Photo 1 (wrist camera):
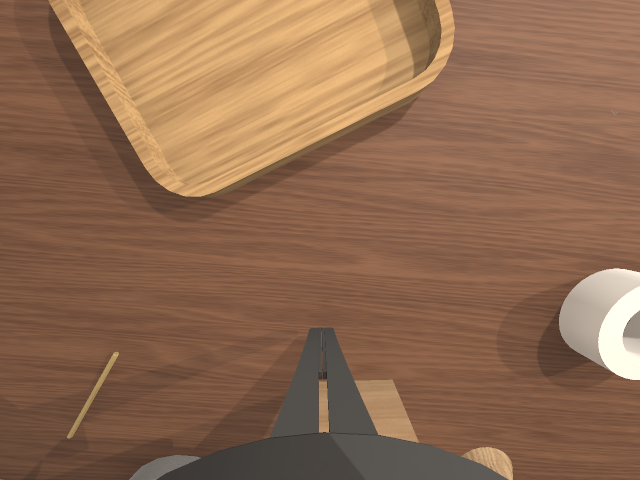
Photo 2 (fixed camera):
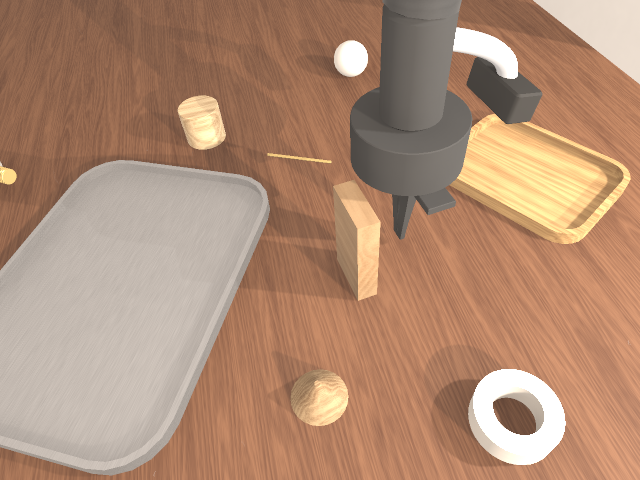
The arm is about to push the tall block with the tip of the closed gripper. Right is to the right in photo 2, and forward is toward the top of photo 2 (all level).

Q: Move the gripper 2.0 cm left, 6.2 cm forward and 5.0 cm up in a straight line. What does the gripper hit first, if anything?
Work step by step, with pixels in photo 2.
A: Path of the gripper's tip: (398, 234) to (372, 147)
Height above the table: 1.0 cm to 5.9 cm
Nothing is in the way.
Answer: Nothing
